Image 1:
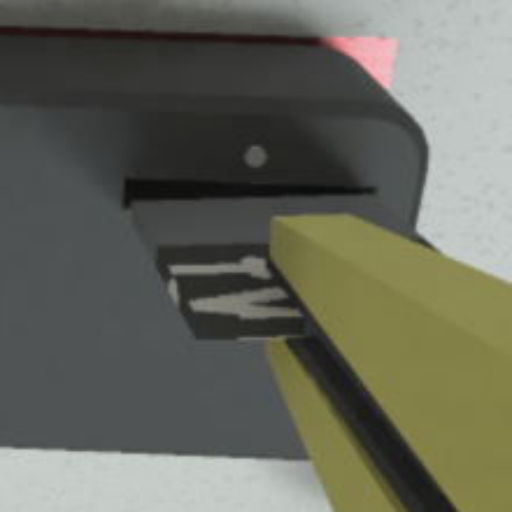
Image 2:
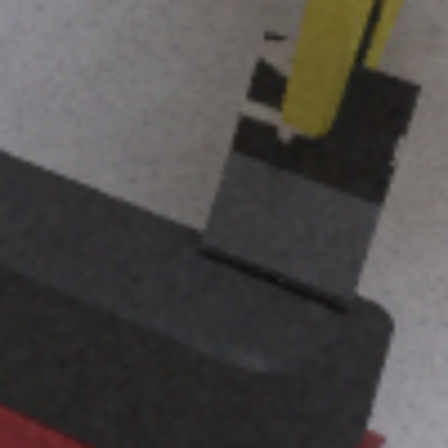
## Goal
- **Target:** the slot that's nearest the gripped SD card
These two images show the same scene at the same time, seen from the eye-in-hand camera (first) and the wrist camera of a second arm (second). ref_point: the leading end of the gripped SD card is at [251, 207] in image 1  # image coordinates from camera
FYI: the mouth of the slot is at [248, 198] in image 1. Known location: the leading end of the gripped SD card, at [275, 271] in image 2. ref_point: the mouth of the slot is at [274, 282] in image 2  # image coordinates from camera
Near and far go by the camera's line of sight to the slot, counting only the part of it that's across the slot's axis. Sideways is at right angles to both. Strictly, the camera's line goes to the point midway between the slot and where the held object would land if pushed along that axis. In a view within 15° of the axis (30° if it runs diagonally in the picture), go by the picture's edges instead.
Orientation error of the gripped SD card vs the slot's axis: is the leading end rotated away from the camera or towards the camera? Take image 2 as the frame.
towards

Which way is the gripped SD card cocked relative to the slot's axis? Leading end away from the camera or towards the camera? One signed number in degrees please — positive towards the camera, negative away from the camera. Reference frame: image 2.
5.8
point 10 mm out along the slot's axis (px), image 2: [291, 216]
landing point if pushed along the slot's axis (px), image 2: [273, 282]
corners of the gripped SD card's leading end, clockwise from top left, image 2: [200, 243], [206, 242], [352, 300], [347, 301]

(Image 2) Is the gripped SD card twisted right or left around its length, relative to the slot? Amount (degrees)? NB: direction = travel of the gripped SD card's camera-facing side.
right, 4.0°

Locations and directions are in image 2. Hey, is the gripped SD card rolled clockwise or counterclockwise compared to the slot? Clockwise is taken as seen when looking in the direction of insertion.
counterclockwise

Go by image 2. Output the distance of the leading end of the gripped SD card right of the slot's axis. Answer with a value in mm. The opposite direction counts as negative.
-0.2
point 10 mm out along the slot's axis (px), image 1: [272, 239]
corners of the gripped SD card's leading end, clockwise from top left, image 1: [131, 201], [373, 193], [371, 214], [130, 220]

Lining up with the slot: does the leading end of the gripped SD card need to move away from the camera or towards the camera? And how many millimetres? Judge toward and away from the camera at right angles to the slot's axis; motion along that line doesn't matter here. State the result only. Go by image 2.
away, 0.2 mm
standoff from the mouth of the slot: 1.6 mm
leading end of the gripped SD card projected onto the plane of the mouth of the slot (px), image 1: [247, 201]
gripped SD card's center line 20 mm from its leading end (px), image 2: [317, 139]
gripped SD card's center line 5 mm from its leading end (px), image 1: [263, 222]
